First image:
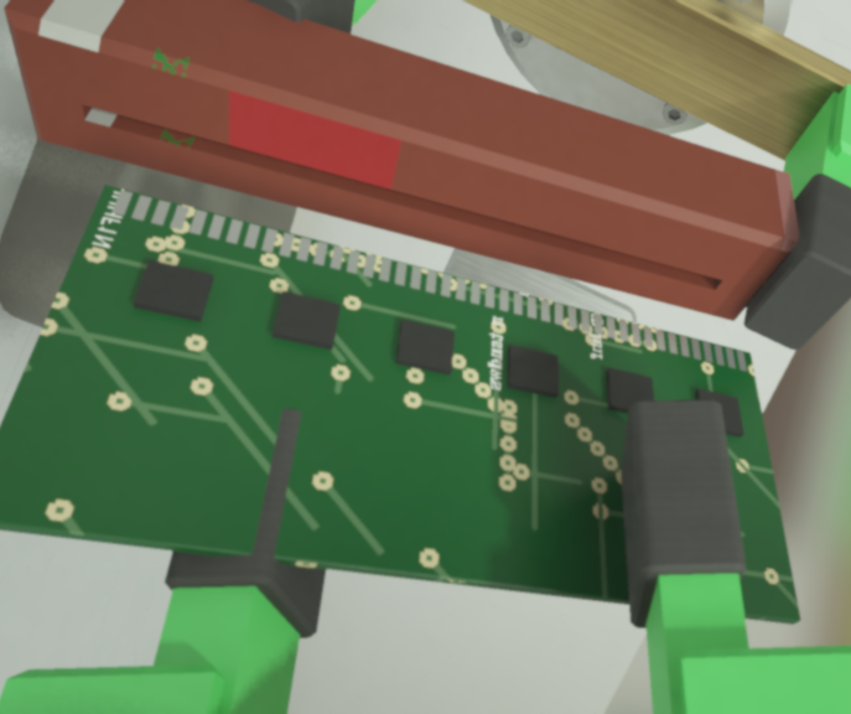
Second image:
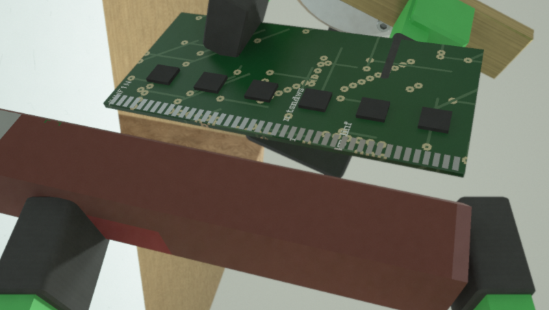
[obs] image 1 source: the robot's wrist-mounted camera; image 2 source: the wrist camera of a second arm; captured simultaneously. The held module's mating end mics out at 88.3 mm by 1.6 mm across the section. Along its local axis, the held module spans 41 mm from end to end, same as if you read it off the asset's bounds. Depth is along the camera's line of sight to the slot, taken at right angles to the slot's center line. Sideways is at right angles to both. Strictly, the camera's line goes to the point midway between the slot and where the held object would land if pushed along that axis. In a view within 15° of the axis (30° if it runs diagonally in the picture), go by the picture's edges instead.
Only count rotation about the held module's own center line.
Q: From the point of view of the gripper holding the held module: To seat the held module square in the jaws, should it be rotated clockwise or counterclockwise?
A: Counterclockwise
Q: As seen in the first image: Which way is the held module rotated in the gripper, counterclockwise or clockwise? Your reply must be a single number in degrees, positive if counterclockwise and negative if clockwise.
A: -24
